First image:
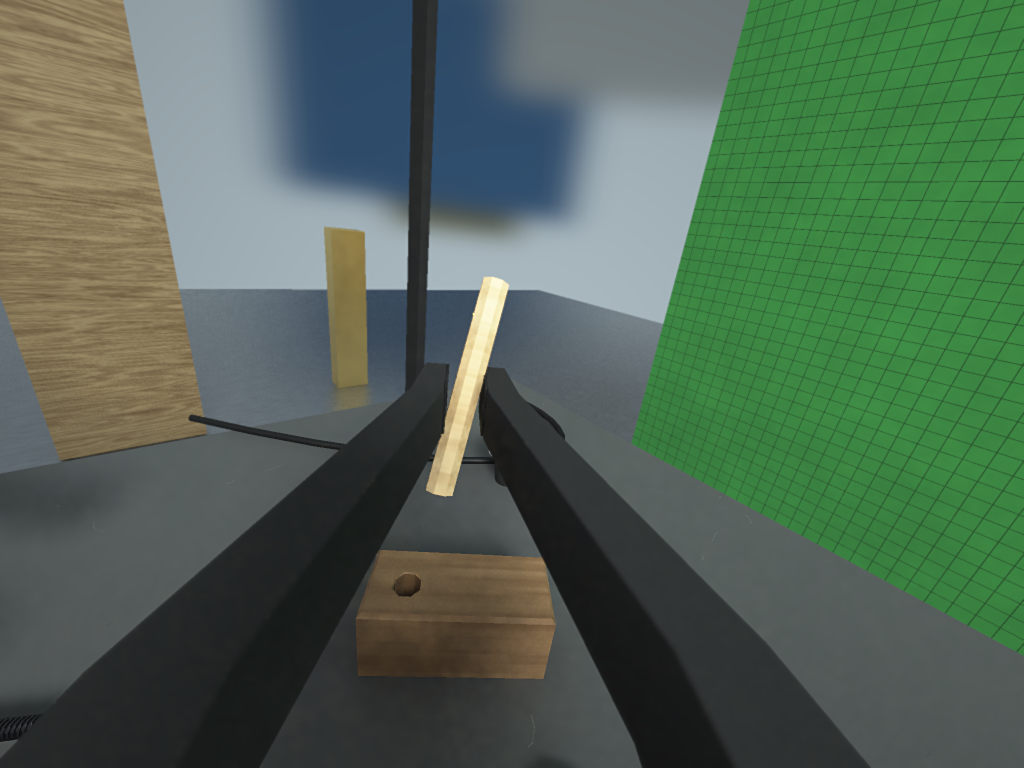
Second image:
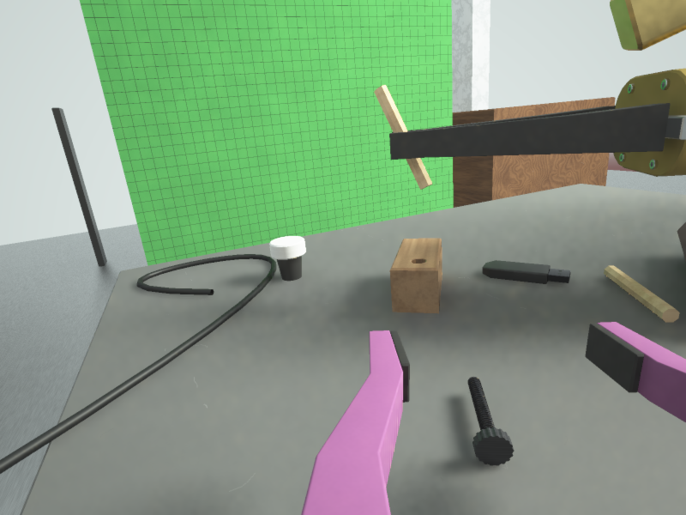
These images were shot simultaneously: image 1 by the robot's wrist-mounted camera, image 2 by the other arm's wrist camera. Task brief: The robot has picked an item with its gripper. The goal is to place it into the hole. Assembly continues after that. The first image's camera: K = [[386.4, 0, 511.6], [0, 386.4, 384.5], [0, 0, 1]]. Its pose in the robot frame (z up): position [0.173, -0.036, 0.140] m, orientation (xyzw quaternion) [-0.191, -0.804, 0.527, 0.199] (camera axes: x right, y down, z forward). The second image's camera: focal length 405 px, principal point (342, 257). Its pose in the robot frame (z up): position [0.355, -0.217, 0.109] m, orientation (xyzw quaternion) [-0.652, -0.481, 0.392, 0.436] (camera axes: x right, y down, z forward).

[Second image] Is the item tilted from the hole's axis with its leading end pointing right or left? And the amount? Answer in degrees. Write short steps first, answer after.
Leading end at (426, 186)
50 mm back along its center line: (389, 108)
If it were straight, that would be at (423, 93)
The difference has a component of 35.8 px left
At about 1.83 px/mm, that's 35.8 / 1.83 = 19.6 mm
Its rear end leans asin(19.6 / 50) = 23° that way, so its leading end points right
=> right, 23 degrees
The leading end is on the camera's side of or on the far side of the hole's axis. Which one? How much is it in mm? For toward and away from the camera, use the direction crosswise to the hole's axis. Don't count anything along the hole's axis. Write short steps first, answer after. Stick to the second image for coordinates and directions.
The second image: leading end at (426, 186), hole at (418, 260)
The first image: leading end at (439, 491), hole at (407, 583)
Let g be the gap along the axis, d the offset away from the second image's camera, and s the offset to the right in the second image
s ≈ 6.1 mm
In the second image it looks 42.4 mm out along the axis: 0.94 g + 0.33 d = 42.4
In the first image it looks 7.9 mm across the axis (right is positive): 1.0 d - 0.09 s = 7.9
Solving: g = 42.1 mm, d = 8.4 mm
=> far side, 8.4 mm
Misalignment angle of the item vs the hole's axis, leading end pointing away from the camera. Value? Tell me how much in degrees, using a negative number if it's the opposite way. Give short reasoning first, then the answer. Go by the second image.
If it were straight, the item would be seen about 81° from end-on
It's seen about 93° from end-on
Its rear end leans 93 - 81 = 12° away from the camera, so its leading end points towards the camera
=> -12
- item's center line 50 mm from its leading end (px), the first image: (485, 321)
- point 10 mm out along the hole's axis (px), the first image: (408, 561)
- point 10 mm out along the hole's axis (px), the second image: (417, 244)
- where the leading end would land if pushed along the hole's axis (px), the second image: (428, 255)
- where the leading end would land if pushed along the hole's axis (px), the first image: (432, 599)
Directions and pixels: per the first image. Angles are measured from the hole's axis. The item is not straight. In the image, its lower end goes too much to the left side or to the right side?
left
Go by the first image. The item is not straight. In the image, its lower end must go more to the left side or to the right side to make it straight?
right
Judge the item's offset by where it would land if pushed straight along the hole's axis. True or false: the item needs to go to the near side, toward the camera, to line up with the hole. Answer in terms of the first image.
False
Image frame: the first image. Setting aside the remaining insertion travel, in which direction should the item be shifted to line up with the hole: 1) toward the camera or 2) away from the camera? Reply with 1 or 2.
2
